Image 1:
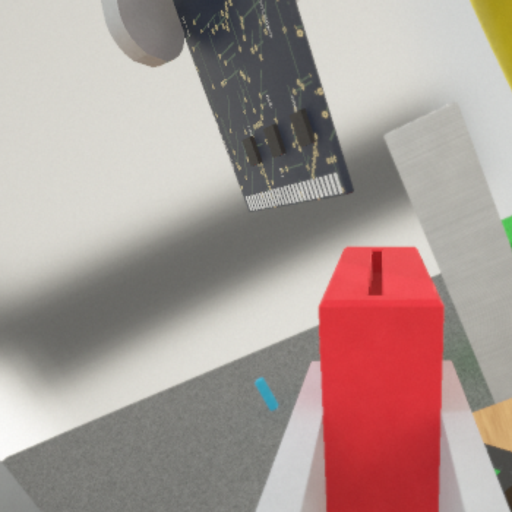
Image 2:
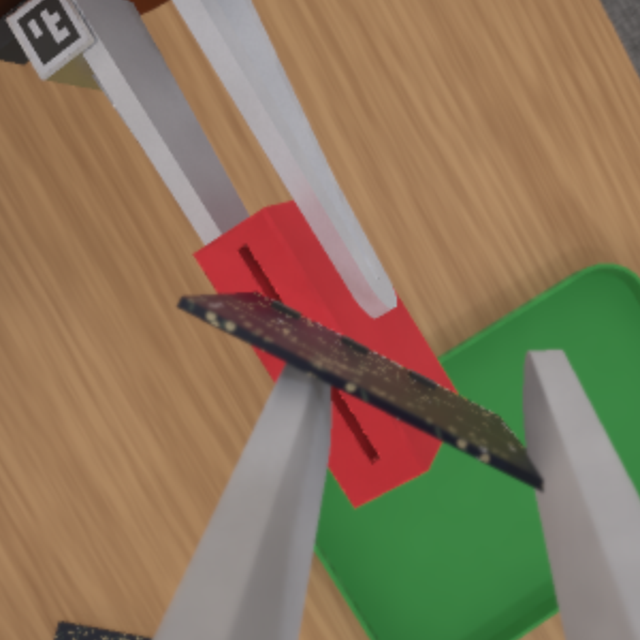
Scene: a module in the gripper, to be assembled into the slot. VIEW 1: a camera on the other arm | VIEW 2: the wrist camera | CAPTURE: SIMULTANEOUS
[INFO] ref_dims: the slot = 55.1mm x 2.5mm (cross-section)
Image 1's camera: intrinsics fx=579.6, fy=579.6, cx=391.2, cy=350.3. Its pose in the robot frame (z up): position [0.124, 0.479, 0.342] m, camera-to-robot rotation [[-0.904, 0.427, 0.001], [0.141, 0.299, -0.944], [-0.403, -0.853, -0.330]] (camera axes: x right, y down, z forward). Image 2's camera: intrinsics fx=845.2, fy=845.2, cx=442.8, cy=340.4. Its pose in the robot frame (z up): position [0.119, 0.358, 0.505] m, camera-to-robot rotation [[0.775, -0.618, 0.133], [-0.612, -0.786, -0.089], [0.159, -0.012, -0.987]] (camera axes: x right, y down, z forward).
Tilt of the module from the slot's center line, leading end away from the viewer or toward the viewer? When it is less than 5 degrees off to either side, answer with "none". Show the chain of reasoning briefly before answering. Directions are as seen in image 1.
If it were straight, the module would be seen about 87° from end-on
It's seen about 87° from end-on
Its back end leans 87 - 87 = 0°
So: none
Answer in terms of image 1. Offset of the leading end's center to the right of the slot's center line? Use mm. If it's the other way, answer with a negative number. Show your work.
Leading end at [292, 204], slot at [376, 267]
Gap along the axis ≈ 12.8 mm
Pushed straight in, it lands at [295, 263]
Its miss has a component of 80.6 px to the left
Scale that way ≈ 4.62 px/mm
Offset = 80.6 / 4.62 = 17.4 mm
So: -17.4
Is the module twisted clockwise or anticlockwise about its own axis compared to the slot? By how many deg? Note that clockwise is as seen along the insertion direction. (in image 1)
anticlockwise, 32 degrees
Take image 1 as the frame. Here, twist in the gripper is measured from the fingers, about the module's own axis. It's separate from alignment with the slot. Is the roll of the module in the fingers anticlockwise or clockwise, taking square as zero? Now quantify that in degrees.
clockwise, 28 degrees
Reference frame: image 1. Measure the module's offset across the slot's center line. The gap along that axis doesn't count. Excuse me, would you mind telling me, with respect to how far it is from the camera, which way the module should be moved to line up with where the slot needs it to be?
Nearer the camera
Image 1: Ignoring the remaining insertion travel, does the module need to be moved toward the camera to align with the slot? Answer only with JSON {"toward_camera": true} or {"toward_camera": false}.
{"toward_camera": true}
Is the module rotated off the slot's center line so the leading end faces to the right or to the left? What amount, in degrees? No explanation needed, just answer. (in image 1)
right, 16 degrees
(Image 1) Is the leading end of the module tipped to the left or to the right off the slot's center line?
right
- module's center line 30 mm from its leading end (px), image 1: [241, 55]
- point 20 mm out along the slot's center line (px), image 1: [375, 169]
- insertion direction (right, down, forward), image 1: [0.00, 0.95, 0.30]
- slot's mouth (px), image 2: [309, 356]
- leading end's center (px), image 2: [378, 357]
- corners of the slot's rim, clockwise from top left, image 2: [236, 250], [245, 244], [379, 458], [370, 463]
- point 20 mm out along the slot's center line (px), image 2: [276, 382]
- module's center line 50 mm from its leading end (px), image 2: [371, 389]
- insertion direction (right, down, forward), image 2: [0.17, -0.24, 0.96]
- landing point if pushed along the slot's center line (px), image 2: [392, 342]
